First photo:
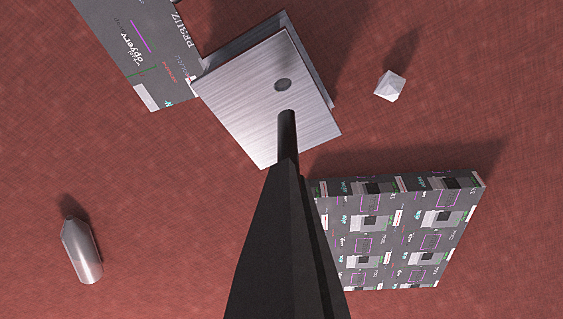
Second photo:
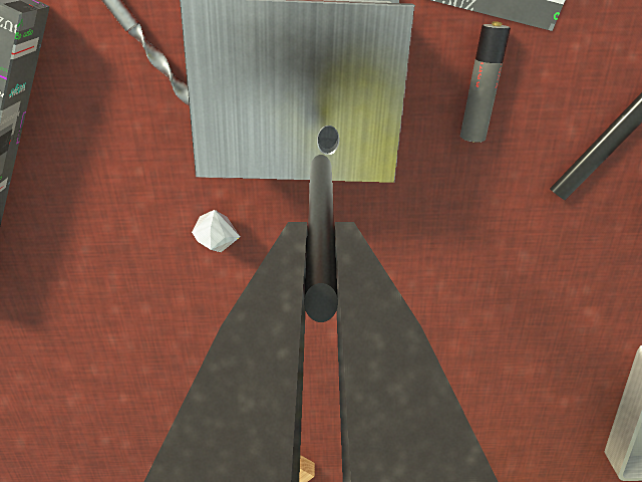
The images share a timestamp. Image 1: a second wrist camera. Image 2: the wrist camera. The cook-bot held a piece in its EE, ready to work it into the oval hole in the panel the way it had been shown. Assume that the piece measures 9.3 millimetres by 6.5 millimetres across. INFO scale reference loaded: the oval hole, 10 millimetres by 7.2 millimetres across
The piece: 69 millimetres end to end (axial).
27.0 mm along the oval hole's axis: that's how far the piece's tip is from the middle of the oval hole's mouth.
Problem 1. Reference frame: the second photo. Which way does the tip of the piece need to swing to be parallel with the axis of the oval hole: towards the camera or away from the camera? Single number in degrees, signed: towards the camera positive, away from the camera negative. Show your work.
Tip at x=320, y=169
50 mm back along its center line: x=320, y=253
If it were straight, that would be at x=323, y=253
The difference has a component of 0.8 px towards the camera
At about 3.84 px/mm, that's 0.8 / 3.84 = 0.2 mm
Its back end leans asin(0.2 / 50) = 0° that way
Answer: 0
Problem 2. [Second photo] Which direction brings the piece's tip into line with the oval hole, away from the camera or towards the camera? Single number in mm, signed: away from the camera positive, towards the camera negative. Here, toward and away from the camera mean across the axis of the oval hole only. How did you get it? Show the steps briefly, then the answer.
The second photo: tip at x=320, y=169, oval hole at x=328, y=140
The first photo: tip at x=286, y=115, oval hole at x=282, y=85
Let g be the gap along the axis, d the offset away from the second photo's camera, and s the offset to the right in the second photo
s ≈ -2.8 mm
In the second photo it looks 8.4 mm out along the axis: 0.33 g + 0.95 d + 0.02 s = 8.4
In the first photo it looks 14.4 mm out along the axis: 0.45 g - 0.49 d - 0.75 s = 14.4
Solving: g = 26.9 mm, d = -0.4 mm
Answer: 0.4
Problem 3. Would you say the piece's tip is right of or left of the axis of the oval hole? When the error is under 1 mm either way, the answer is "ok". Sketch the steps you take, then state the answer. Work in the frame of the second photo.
Tip at x=320, y=169, oval hole at x=328, y=140
Gap along the axis ≈ 27.0 mm
Pushed straight in, it lands at x=320, y=139
Its miss has a component of 8.0 px left
Scale that way ≈ 2.85 px/mm
Offset = 8.0 / 2.85 = 2.8 mm
Answer: Left
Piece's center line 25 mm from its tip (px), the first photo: x=287, y=148
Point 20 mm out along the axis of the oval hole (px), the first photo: x=283, y=103
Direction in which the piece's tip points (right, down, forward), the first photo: [-0.01, -0.66, 0.75]
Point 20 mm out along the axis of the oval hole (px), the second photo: x=329, y=161
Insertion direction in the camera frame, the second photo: [-0.01, -0.50, 0.87]
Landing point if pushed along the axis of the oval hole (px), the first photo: x=285, y=89
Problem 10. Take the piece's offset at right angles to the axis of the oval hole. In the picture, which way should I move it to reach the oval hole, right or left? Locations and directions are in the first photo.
left
